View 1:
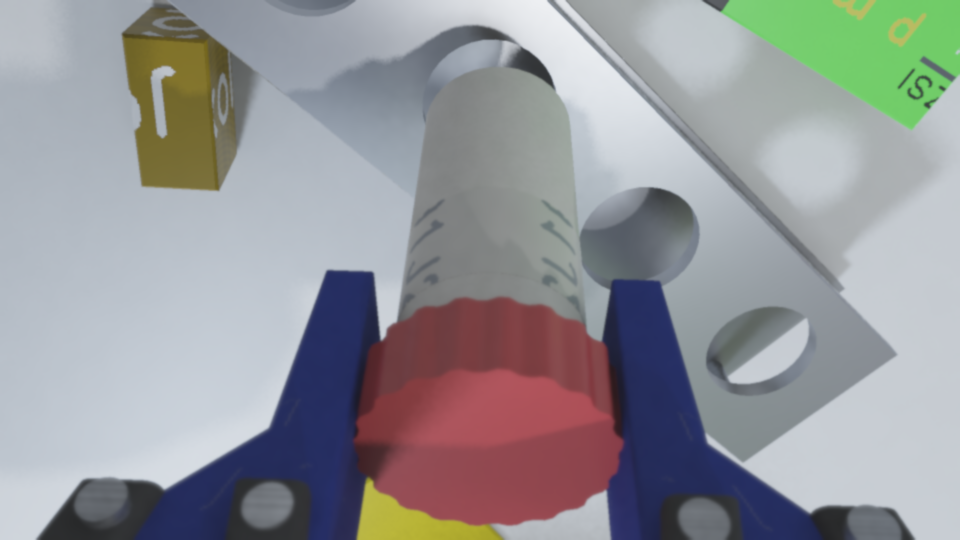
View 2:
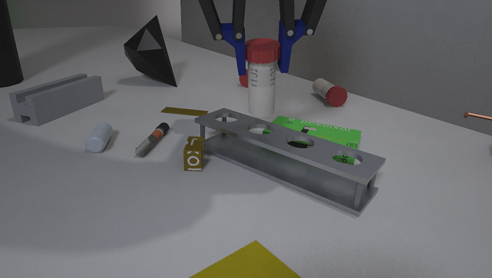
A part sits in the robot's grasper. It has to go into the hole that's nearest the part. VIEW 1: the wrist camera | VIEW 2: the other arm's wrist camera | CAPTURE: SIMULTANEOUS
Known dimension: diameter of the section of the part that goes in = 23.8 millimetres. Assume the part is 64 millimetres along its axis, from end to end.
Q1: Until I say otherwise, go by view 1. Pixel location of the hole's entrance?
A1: (490, 107)
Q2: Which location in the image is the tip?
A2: (497, 128)
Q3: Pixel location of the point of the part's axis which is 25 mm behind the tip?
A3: (494, 226)
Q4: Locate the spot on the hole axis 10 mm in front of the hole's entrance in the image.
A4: (494, 127)
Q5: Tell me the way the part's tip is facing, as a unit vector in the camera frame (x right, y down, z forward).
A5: [0.03, -0.69, 0.72]
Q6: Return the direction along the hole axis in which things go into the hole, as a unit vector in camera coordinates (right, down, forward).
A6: [-0.06, -0.52, 0.85]
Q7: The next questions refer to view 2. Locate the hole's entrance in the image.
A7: (260, 128)
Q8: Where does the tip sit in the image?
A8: (261, 111)
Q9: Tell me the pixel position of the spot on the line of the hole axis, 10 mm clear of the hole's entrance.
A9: (261, 118)
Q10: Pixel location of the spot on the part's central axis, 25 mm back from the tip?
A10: (261, 87)
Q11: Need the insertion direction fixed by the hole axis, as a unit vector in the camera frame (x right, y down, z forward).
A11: [-0.05, 0.91, 0.42]
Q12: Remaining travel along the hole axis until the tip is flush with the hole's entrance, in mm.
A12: 17 mm
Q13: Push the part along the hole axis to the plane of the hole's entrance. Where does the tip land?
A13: (260, 127)
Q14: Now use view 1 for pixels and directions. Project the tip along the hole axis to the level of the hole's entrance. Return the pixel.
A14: (490, 94)
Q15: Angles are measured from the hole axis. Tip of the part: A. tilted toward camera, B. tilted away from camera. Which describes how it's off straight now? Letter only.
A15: A
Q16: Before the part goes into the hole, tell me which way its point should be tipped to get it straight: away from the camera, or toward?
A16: Away
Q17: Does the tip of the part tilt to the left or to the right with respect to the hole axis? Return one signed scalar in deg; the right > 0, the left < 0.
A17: 7
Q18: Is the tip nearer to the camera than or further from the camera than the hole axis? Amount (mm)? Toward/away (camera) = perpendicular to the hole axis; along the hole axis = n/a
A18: 2 mm nearer
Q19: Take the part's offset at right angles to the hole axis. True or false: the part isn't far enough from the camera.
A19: True
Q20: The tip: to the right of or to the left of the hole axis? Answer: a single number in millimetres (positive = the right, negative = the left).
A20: 1
